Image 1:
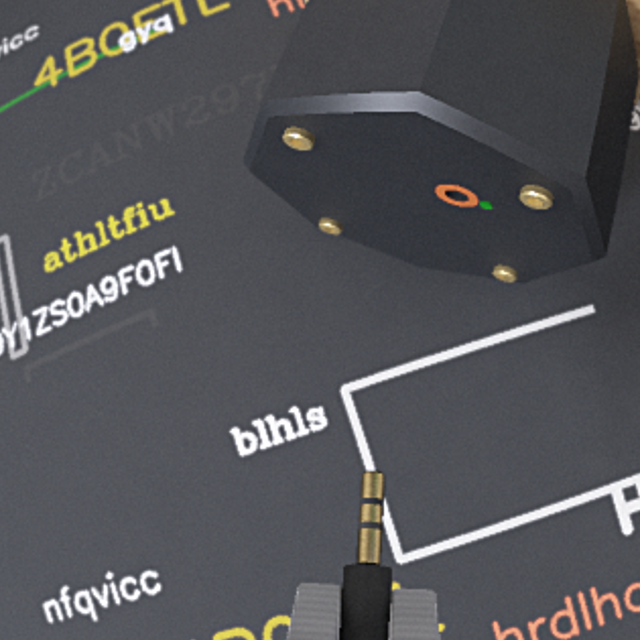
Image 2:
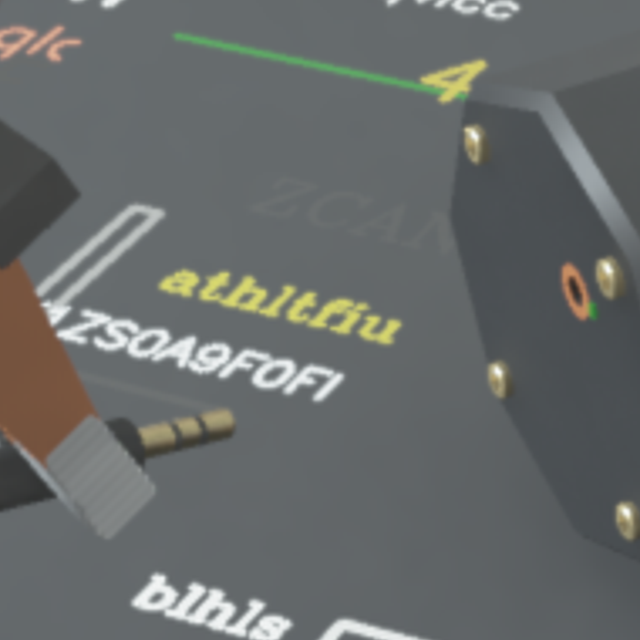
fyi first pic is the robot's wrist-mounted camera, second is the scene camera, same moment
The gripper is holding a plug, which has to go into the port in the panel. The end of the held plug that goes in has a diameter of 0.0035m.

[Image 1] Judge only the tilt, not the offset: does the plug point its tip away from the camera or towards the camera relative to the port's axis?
away
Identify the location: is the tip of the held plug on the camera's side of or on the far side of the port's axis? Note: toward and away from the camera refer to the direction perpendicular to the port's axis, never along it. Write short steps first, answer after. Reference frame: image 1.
Image 1: tip at (373, 472), port at (456, 195)
Image 2: tip at (228, 422), port at (575, 291)
Let g be the gap along the axis, d the offset away from image 1's camera, and s the offset to the right in image 1
s ≈ 0.1 mm
In image 1 it looks 40.7 mm out along the axis: 0.9 g + 0.43 d = 40.7
In image 2 it looks 1.6 mm across the axis (down is positive): 0.77 d + 0.64 s = 1.6
Solving: g = 44.3 mm, d = 2.0 mm
=> far side
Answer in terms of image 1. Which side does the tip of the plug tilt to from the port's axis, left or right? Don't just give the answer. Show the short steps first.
Tip at (373, 472)
20 mm back along its center line: (365, 610)
If it were straight, that would be at (332, 600)
The difference has a component of 32.9 px right
At about 6.95 px/mm, that's 32.9 / 6.95 = 4.7 mm
Its back end leans asin(4.7 / 20) = 14° that way, so its tip points left
=> left
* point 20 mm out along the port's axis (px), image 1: (421, 314)
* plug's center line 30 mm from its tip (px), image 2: (2, 478)
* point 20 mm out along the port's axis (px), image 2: (421, 343)
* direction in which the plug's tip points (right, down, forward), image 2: [0.66, -0.19, 0.72]
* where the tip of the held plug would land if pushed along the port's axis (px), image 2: (577, 305)
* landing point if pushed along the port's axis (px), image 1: (456, 201)
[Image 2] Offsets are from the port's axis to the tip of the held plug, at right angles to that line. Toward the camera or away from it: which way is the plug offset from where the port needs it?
Away
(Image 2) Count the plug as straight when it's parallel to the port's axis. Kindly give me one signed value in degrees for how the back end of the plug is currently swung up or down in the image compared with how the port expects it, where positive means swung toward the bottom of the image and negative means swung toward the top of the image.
-4°
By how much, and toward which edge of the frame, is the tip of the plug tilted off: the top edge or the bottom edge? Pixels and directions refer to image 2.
4° toward the bottom edge
